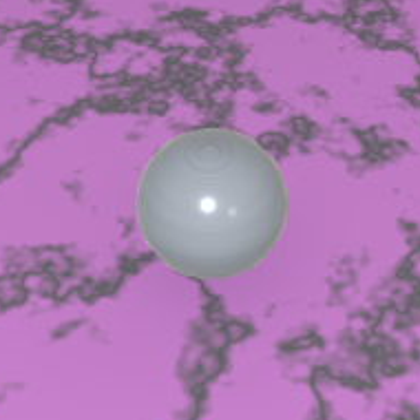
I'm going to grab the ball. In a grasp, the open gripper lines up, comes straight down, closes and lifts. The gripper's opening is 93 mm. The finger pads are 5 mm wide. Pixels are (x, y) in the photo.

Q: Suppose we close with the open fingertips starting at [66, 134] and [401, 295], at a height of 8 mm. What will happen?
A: It's held firmly, and lifts cleanly.
